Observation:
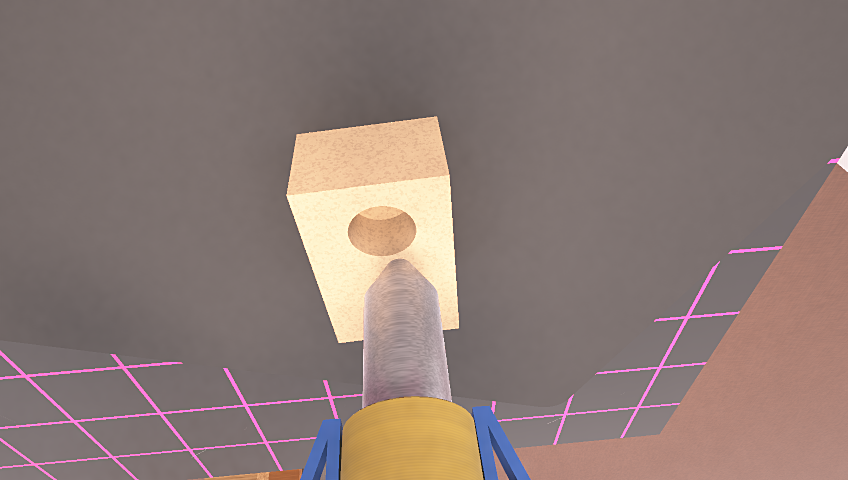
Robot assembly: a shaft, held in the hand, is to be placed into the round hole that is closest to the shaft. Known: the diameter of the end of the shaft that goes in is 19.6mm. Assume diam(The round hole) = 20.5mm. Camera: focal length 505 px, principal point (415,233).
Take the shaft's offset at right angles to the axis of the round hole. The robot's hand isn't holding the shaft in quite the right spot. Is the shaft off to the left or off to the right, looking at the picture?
It's off to the right.
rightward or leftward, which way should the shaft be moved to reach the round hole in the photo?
leftward
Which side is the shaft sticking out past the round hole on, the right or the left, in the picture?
right
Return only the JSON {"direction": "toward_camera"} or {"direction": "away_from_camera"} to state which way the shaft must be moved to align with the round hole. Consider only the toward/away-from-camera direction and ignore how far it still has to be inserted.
{"direction": "toward_camera"}
